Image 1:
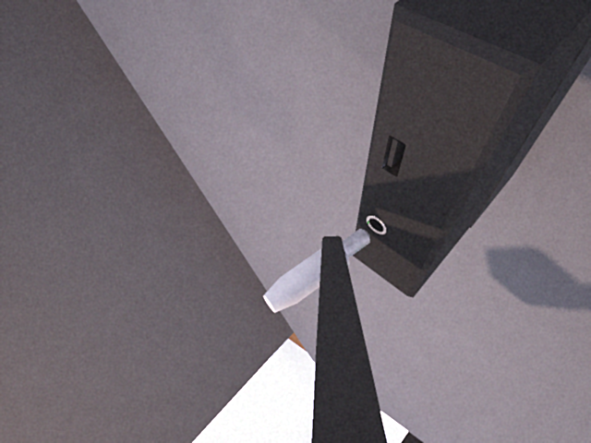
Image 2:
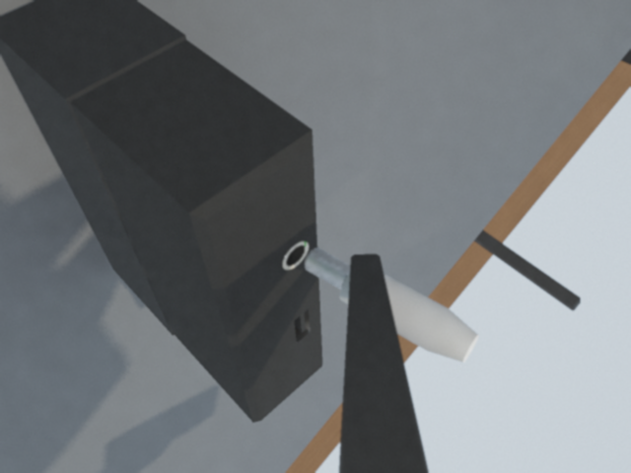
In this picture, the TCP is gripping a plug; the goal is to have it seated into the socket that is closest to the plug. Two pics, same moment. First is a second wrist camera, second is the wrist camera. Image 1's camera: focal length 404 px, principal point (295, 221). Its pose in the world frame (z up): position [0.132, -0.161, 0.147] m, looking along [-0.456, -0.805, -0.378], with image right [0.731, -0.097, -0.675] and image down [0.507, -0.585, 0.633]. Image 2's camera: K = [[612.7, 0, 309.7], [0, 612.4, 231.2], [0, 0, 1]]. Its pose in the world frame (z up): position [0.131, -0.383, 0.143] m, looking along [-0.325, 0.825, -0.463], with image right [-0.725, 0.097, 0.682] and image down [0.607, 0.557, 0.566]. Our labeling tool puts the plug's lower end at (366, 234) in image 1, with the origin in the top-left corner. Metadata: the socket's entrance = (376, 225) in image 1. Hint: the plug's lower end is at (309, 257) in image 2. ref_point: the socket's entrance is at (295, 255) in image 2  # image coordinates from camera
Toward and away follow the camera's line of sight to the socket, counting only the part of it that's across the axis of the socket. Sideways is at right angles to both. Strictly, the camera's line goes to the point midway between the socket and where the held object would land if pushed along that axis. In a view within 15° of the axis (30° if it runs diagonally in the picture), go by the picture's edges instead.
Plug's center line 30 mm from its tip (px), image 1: (291, 288)
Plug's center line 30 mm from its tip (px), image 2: (432, 326)
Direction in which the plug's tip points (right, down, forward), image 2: [-0.81, -0.44, 0.40]
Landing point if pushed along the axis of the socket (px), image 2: (298, 247)
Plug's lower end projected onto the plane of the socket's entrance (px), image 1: (373, 227)

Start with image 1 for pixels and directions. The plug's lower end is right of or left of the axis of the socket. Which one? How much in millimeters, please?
Left, 0.3 mm

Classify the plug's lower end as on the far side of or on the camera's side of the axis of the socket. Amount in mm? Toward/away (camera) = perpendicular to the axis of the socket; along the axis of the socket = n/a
Far side, 2.5 mm

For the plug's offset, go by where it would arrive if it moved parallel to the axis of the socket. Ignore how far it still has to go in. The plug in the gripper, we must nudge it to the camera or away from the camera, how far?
To the camera, 2.5 mm.

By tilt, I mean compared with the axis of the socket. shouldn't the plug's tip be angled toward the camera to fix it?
no

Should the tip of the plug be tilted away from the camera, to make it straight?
Yes

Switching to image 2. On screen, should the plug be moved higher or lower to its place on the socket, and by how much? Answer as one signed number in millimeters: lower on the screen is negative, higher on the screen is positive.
-1.8 mm

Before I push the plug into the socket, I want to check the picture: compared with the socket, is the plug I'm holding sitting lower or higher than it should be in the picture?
higher
